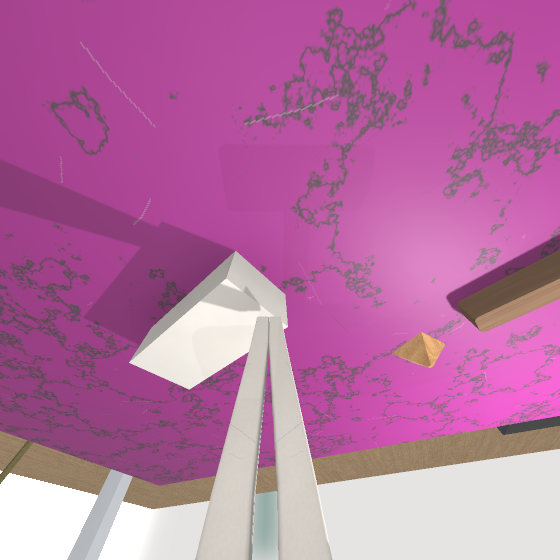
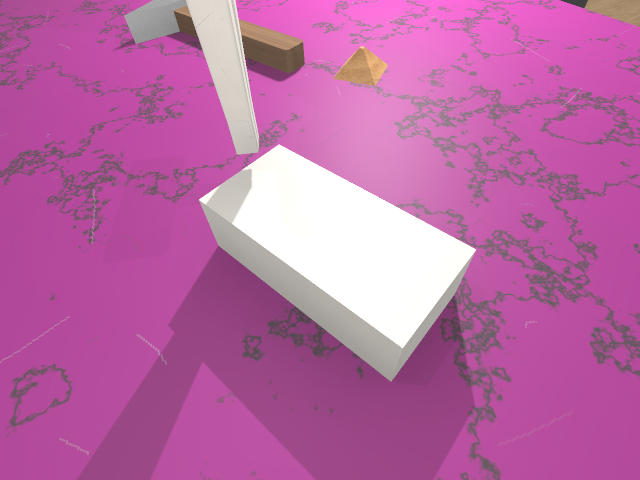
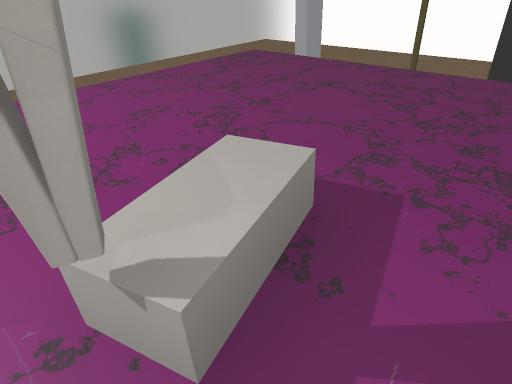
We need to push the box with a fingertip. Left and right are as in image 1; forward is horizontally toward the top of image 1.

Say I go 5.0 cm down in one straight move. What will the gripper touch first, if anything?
The box
